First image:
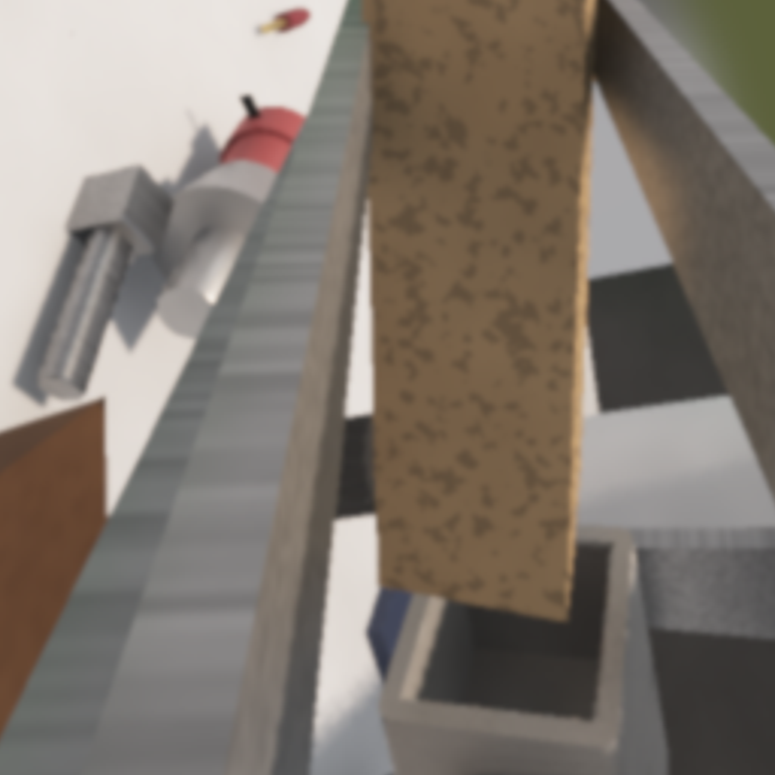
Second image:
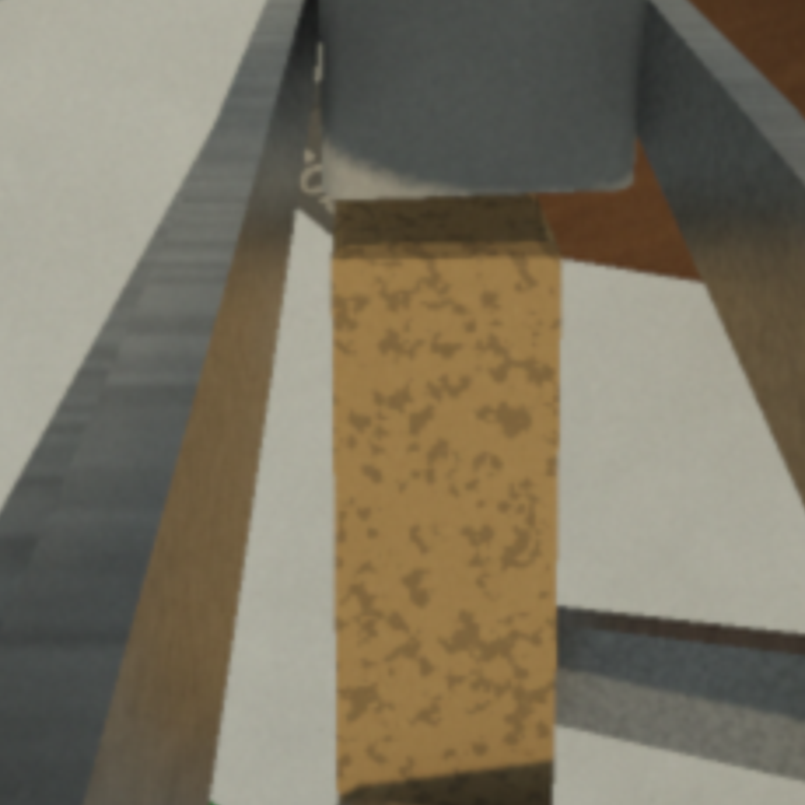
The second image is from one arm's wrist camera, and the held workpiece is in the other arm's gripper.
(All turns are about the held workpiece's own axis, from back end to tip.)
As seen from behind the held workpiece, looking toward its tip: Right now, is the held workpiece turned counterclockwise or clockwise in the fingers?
clockwise

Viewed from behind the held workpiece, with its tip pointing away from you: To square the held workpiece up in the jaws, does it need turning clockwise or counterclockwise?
counterclockwise
